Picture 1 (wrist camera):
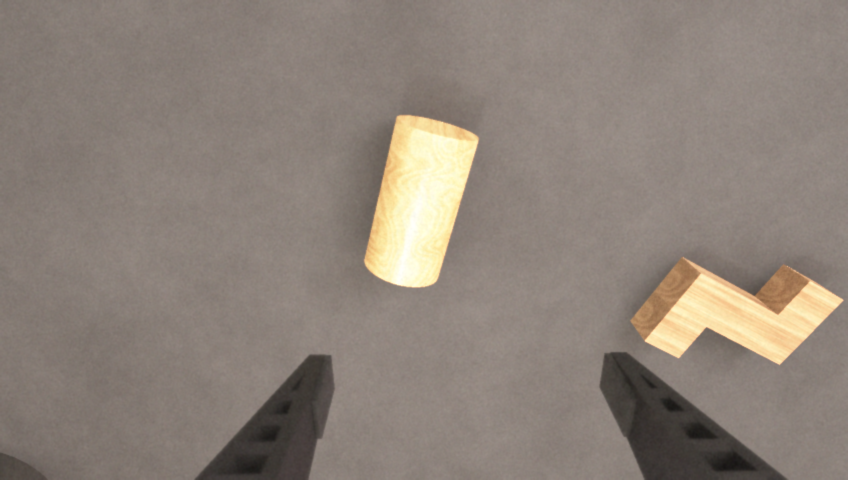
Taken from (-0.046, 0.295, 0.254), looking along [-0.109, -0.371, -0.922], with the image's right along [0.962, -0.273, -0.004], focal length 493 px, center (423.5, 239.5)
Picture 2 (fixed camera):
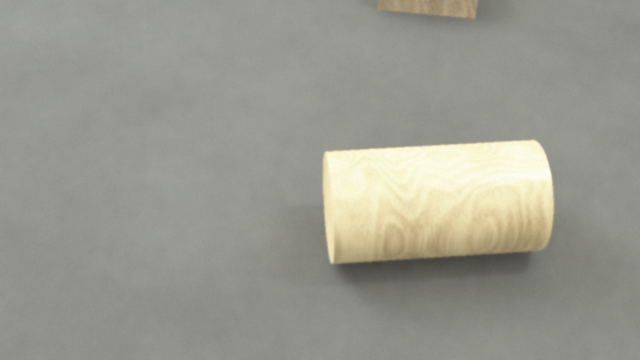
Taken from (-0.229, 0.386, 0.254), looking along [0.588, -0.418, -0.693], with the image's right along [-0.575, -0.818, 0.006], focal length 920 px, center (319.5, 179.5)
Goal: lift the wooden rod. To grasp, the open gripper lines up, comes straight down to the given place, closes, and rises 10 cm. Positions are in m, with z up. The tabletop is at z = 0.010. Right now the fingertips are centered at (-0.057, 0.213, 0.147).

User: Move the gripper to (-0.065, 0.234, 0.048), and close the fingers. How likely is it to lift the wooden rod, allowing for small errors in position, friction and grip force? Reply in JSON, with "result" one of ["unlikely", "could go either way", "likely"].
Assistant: {"result": "unlikely"}

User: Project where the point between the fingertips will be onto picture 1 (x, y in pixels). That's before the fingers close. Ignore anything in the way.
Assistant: (422, 193)

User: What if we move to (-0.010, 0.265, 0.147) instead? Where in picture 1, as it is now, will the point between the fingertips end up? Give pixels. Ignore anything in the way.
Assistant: (623, 132)

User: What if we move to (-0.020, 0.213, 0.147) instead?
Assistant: (607, 338)
